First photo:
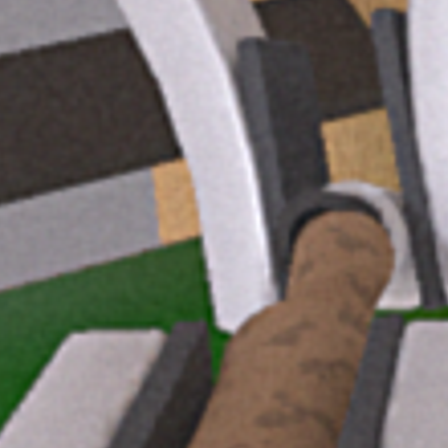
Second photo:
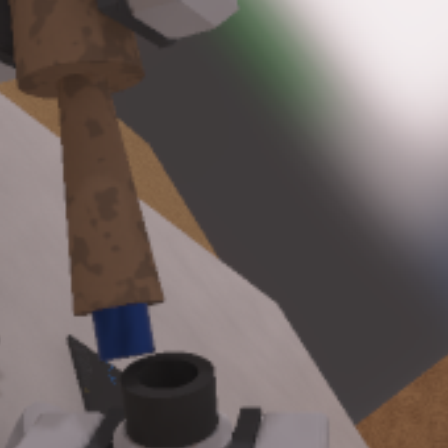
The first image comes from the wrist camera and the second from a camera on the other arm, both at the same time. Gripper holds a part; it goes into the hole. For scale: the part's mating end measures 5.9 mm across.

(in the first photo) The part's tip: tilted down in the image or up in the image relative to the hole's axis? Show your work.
Tip at x=352, y=237
30 mm back along its center line: x=305, y=376
If it were straight, that would be at x=201, y=212
The difference has a component of 145.2 px down in the image
At about 12.68 px/mm, that's 145.2 / 12.68 = 11.5 mm
Its tail end leans asin(11.5 / 30) = 23° that way, so its tip points up in the image
So: Up
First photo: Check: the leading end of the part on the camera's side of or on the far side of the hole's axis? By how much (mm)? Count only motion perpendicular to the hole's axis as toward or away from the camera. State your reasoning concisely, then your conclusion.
The first photo: tip at x=352, y=237, hole at x=317, y=238
The second photo: tip at x=127, y=357, hole at x=167, y=373
Let g be the gap along the axis, d the offset away from the first photo's camera, and s the offset downward in the first photo
s ≈ -0.6 mm
In the first photo it looks -3.3 mm out along the axis: 0.42 g + 0.91 d = -3.3
In the second photo it looks 2.2 mm out along the axis: 0.87 g - 0.25 d + 0.42 s = 2.2
Solving: g = 1.6 mm, d = -4.4 mm
So: Camera's side, 4.4 mm
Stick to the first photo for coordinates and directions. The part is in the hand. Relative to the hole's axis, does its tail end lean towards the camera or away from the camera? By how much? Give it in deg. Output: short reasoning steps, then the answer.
Tip at x=352, y=237
30 mm back along its center line: x=305, y=376
If it were straight, that would be at x=201, y=212
The difference has a component of 107.9 px towards the camera
At about 11.46 px/mm, that's 107.9 / 11.46 = 9.4 mm
Its tail end leans asin(9.4 / 30) = 18° that way, so its tip points away from the camera
So: Towards, 18°
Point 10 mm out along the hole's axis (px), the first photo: x=273, y=231
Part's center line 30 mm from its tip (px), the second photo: x=81, y=79
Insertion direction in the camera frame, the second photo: [-0.01, 0.90, 0.44]
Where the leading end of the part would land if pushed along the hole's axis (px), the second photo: x=129, y=369
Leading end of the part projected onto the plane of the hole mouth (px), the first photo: x=358, y=238
